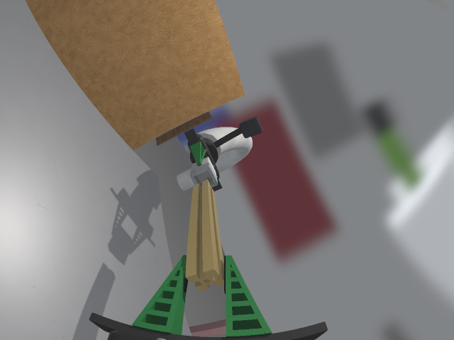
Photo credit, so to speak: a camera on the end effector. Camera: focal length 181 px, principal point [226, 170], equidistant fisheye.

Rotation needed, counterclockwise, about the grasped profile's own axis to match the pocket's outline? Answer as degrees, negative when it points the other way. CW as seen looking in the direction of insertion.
0.0
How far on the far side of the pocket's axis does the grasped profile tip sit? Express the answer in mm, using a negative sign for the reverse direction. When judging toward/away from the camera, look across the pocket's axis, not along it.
0.2
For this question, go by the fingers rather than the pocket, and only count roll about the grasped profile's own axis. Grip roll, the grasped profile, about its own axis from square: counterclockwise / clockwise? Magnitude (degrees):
counterclockwise, 21.1°
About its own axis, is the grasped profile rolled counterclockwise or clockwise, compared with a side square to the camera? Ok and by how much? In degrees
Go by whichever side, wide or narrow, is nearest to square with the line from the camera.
counterclockwise, 25.5°
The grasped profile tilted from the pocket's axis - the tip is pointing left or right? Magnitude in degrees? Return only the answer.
0.0°
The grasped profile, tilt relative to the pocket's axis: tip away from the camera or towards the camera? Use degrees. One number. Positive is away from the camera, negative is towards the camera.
-0.1
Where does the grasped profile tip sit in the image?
[203, 188]
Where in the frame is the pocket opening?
[204, 180]
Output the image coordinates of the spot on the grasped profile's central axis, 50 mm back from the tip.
[204, 210]
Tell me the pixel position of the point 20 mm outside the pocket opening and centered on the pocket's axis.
[204, 186]
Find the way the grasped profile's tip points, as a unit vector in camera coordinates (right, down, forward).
[-0.12, -0.35, 0.93]
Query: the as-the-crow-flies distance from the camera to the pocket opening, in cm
25.4 cm
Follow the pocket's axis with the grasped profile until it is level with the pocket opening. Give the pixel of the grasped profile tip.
[203, 180]
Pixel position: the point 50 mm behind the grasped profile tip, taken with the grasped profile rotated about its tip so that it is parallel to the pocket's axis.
[204, 210]
